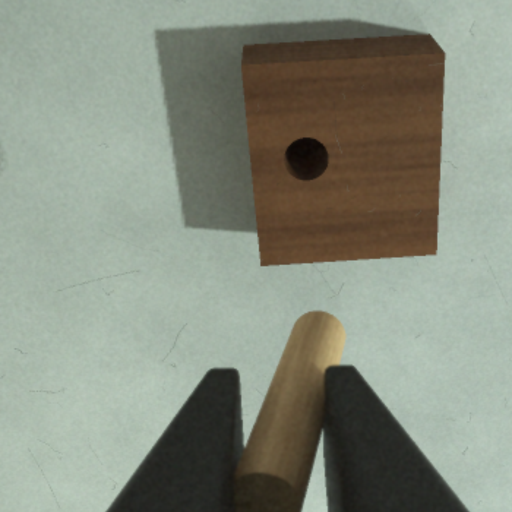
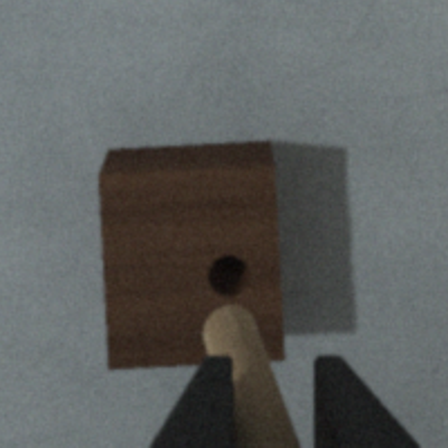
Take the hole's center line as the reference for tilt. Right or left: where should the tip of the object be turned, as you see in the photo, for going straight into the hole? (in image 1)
left

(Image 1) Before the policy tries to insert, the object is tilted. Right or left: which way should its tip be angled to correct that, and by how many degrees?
Left, 10.8 degrees

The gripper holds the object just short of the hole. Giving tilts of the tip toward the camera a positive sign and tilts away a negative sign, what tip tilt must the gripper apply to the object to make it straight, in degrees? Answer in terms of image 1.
+7.0°

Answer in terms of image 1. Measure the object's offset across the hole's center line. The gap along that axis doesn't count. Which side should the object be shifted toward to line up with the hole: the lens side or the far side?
the lens side
